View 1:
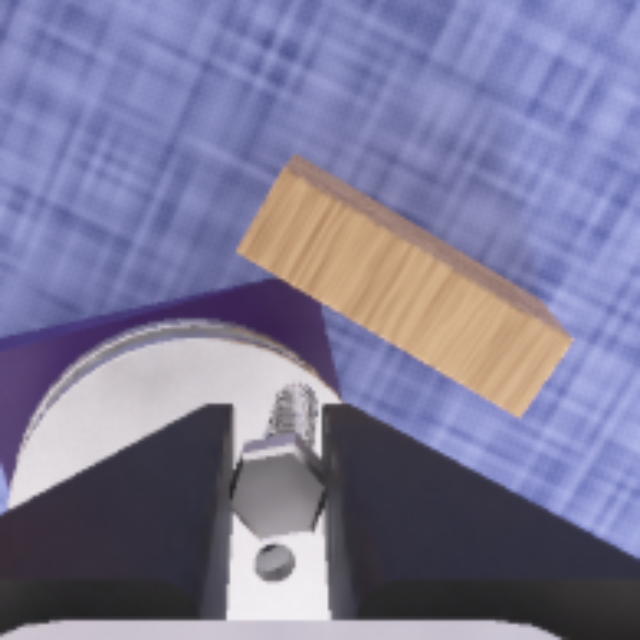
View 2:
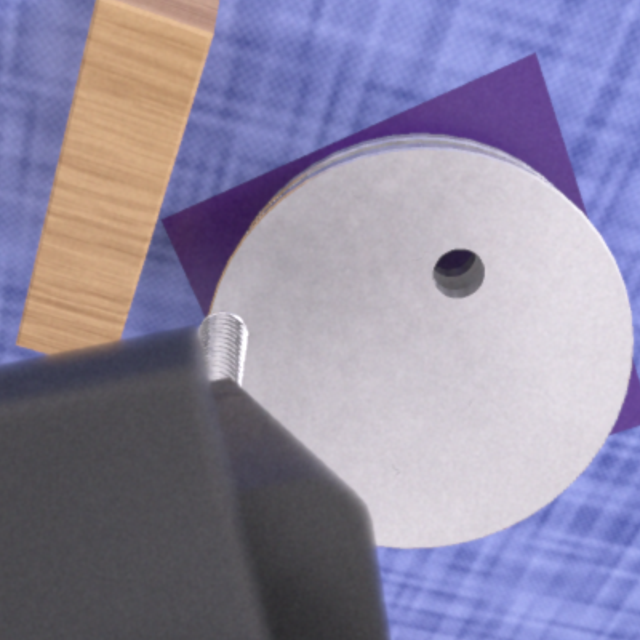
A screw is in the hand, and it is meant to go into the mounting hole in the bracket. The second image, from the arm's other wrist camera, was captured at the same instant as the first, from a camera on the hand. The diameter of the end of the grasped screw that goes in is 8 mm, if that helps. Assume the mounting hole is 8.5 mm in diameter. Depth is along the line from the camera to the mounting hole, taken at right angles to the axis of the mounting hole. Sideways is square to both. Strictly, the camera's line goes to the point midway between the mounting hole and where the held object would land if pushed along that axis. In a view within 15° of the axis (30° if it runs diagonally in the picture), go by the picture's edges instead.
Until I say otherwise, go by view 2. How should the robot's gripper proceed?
Tilt the screw's back end 2.8° to the left and 13.6° toward the top of the picture, pivoting on its leading end. Move the screw 37.2 mm to the right and 6.5 mm toward the top of the picture. Then push it straight in.
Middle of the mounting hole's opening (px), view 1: (274, 563)
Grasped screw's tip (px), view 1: (296, 403)
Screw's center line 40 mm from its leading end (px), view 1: (281, 477)
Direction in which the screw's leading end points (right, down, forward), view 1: [0.07, -0.22, 0.97]
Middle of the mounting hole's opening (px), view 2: (458, 273)
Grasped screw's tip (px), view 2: (223, 332)
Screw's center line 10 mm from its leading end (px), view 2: (217, 365)
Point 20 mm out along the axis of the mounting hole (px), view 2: (468, 303)
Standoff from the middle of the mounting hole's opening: 18.7 mm
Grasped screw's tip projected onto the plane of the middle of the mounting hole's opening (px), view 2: (238, 302)
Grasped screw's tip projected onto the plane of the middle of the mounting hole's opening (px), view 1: (278, 379)
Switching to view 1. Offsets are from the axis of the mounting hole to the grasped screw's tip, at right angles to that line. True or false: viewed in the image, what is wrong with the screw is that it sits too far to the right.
True
